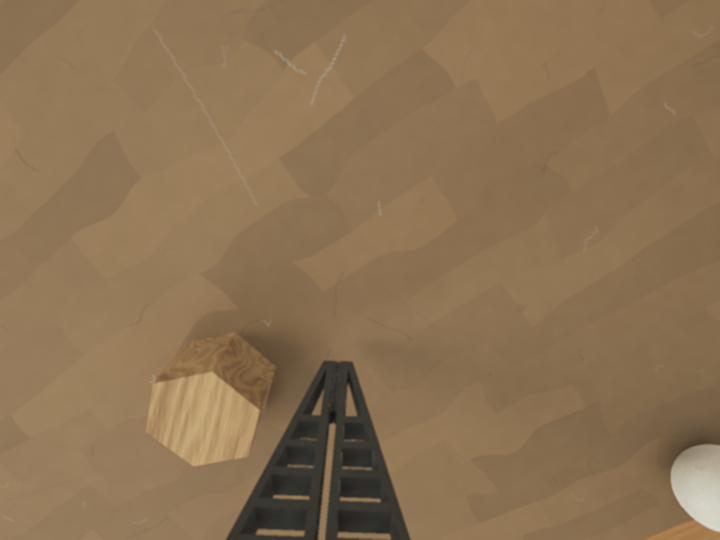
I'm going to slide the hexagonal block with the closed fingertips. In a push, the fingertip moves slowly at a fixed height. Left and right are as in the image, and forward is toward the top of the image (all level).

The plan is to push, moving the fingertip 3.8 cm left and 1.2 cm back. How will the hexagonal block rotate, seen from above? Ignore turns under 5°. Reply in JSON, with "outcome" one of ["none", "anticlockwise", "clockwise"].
{"outcome": "none"}

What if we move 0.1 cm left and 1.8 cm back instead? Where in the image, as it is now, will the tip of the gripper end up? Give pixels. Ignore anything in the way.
(336, 405)

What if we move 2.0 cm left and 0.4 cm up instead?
(284, 372)

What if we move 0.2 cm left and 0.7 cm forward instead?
(333, 351)

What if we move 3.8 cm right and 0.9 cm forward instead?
(435, 348)

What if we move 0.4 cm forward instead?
(338, 358)

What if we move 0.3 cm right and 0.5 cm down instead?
(345, 360)
